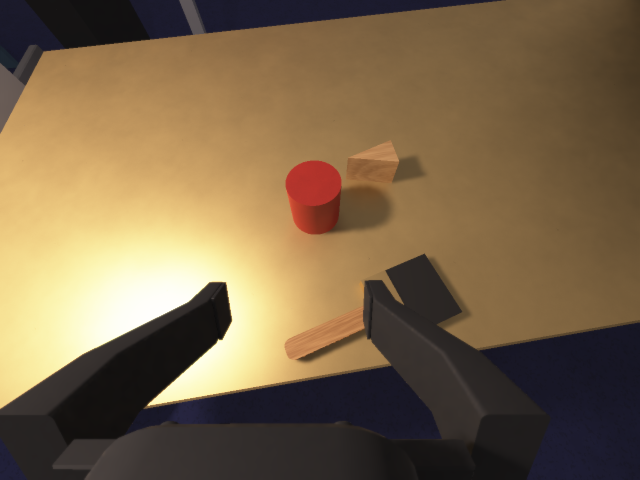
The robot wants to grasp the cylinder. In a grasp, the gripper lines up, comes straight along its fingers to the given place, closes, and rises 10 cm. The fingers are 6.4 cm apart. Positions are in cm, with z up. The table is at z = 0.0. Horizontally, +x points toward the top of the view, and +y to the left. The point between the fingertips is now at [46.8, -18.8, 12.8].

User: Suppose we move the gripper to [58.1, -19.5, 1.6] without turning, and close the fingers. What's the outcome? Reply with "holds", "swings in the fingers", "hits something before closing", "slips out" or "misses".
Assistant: holds

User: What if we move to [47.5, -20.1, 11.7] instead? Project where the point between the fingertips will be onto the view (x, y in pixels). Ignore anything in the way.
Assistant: [323, 292]

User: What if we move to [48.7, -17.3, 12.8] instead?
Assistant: [269, 263]

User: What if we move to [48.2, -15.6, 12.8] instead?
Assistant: [233, 274]

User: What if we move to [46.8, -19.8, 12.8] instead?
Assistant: [316, 301]

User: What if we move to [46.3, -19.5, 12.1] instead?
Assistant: [310, 314]

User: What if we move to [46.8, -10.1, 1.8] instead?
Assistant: [209, 328]

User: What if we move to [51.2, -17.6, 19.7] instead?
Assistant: [237, 110]

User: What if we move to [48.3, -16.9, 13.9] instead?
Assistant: [253, 264]
